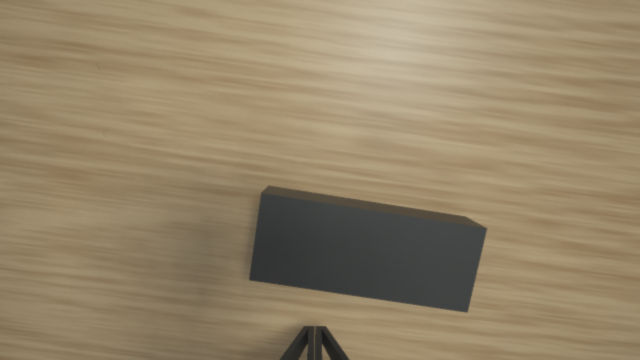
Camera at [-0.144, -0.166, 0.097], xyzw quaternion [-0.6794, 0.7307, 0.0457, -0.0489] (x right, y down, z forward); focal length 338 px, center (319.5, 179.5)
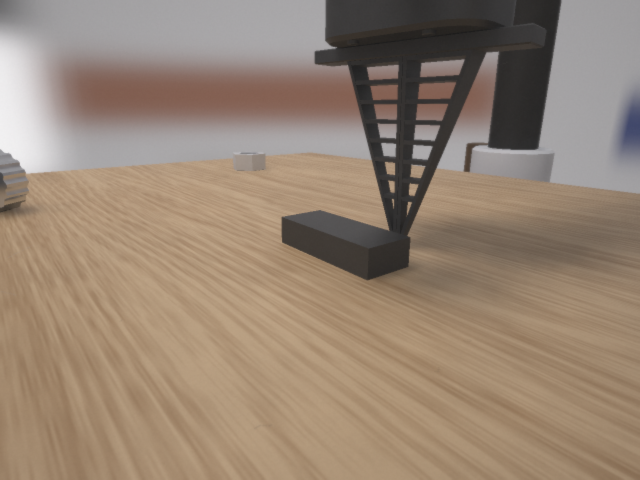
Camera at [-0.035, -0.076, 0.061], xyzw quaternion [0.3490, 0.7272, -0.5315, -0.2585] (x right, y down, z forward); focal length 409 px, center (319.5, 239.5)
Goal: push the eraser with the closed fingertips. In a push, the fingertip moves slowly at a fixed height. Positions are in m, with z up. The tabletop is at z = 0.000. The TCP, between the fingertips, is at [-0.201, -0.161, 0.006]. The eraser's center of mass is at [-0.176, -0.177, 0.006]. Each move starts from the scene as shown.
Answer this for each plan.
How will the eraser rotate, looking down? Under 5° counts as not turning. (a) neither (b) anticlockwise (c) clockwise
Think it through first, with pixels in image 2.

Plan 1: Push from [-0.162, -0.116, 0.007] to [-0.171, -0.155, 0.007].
Center of mass: [340, 240]
Path: [465, 282] to [377, 251]
Looking along the push, its line passes 0.001 m right of the center of mass.
That leaves almost no lever to turn it.
Answer: a

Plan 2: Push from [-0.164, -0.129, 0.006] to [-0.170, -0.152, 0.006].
Center of mass: [340, 240]
Path: [430, 273] to [382, 256]
The line of the push goes through the center of mass.
That leaves almost no lever to turn it.
Answer: a

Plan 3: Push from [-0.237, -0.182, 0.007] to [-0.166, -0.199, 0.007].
Center of mass: [340, 240]
Path: [396, 212] to [289, 234]
Looking along the push, its line passes 0.020 m right of the center of mass.
Pushing on the right turns it counterclockwise.
Answer: b

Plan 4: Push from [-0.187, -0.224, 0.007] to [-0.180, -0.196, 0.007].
Center of mass: [340, 240]
Path: [280, 217] to [312, 228]
The line of the push goes through the center of mass.
That leaves almost no lever to turn it.
Answer: a

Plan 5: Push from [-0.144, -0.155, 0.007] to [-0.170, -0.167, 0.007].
Center of mass: [340, 240]
Path: [336, 269] to [351, 245]
Looking along the push, its line passes 0.007 m right of the center of mass.
Pushing on the right turns it counterclockwise.
Answer: b

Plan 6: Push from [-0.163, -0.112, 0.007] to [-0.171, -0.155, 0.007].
Center of mass: [340, 240]
Path: [479, 286] to [378, 252]
The line of the push goes through the center of mass.
That leaves almost no lever to turn it.
Answer: a
